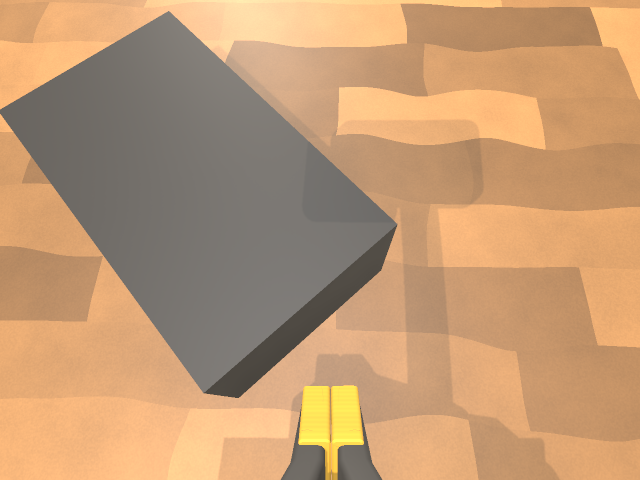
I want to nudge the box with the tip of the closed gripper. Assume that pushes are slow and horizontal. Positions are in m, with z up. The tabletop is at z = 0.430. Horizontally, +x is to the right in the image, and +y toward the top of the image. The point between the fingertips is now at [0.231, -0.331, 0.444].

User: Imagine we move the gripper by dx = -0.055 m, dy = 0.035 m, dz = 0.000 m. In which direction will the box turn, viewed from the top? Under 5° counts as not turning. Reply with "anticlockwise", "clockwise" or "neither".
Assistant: clockwise
